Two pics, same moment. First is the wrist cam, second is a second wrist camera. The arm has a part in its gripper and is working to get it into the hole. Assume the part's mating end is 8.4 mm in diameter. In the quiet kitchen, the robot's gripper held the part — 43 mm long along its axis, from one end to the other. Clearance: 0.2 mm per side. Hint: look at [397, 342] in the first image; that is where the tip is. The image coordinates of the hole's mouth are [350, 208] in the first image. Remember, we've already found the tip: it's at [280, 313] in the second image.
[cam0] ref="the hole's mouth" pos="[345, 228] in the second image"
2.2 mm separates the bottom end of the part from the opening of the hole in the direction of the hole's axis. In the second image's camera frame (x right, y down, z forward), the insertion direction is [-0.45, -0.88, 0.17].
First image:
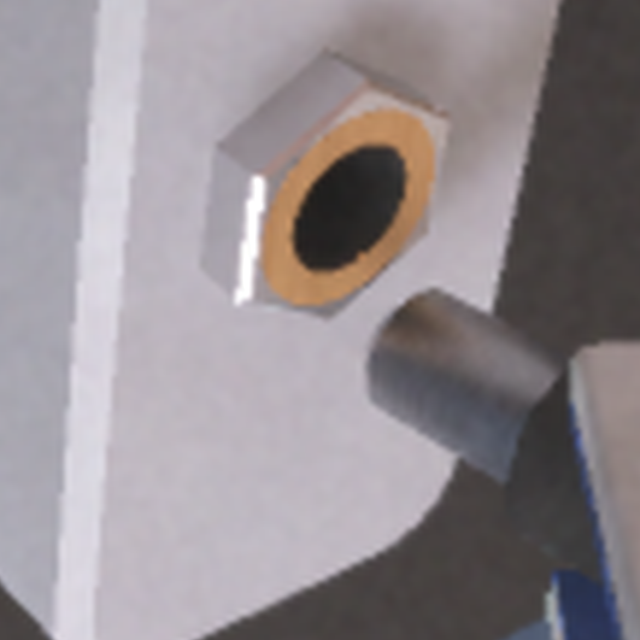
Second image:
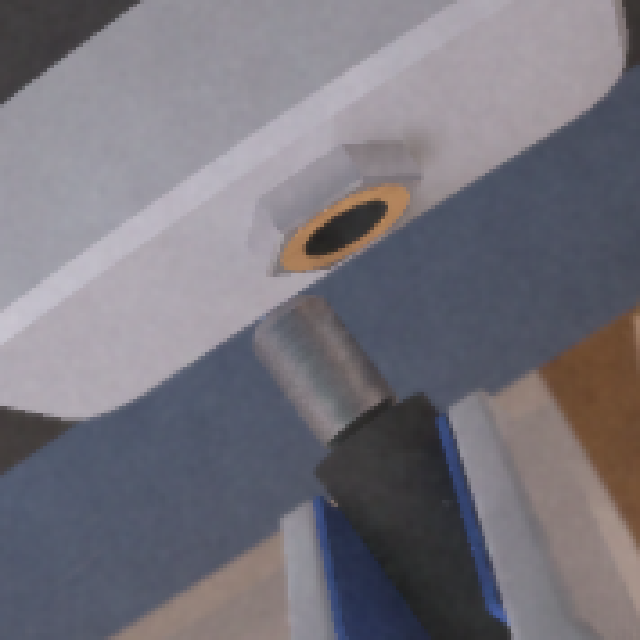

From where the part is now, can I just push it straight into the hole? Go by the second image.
No. Swing the part's back end 7 deg left and 5 deg towards the camera, pivoting on its tip. Shift the part 9.2 mm right and 5.2 mm towards the camera. Then slide it straight in.
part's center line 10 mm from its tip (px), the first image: [522, 412]
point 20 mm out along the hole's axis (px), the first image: [589, 394]
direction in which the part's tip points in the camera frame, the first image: [-0.70, -0.49, 0.52]
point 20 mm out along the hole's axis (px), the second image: [457, 416]
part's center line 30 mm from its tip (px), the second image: [470, 573]
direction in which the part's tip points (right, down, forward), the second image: [-0.57, -0.82, 0.10]
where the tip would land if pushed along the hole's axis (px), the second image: [269, 294]
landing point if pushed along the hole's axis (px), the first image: [374, 323]
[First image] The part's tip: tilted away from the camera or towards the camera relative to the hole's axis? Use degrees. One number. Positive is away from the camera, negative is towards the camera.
-1
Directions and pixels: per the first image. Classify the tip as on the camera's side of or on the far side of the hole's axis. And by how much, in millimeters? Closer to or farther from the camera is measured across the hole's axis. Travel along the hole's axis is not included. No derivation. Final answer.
far side, 9.6 mm
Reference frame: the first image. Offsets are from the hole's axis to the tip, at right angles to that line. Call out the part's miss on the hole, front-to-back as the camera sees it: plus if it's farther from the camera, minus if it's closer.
+9.6 mm
